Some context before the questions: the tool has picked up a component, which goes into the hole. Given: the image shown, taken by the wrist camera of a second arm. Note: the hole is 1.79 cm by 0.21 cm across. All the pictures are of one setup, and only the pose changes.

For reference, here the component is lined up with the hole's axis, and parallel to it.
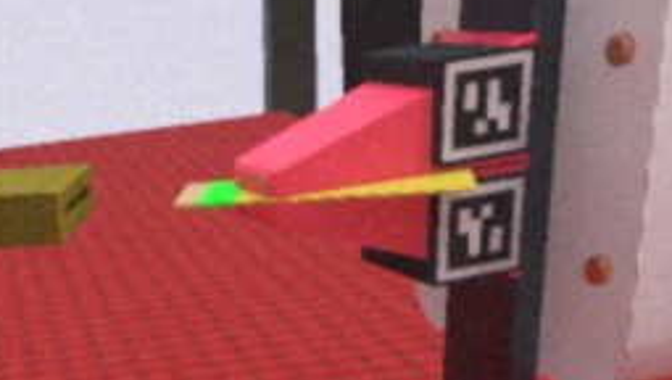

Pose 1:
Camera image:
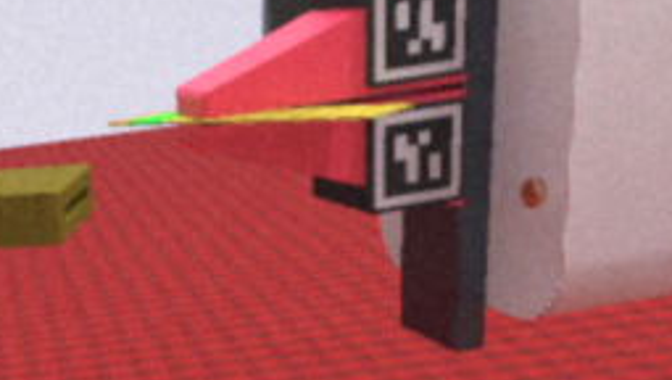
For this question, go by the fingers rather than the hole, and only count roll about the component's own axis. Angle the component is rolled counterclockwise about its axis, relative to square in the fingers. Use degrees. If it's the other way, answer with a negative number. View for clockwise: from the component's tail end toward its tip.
-2.7
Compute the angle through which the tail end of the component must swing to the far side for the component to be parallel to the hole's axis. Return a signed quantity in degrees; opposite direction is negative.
20.5
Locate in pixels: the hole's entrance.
(77, 202)
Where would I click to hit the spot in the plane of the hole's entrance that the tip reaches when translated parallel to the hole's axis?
(83, 123)

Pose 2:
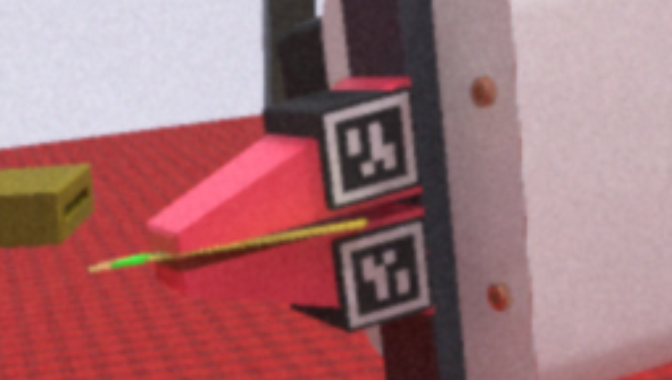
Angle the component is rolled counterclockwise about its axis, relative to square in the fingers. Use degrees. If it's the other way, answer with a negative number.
-10.7
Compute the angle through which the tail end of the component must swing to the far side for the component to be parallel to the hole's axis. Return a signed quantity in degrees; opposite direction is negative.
3.1
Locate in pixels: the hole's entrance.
(77, 202)
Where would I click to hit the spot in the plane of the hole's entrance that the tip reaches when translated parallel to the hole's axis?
(87, 265)
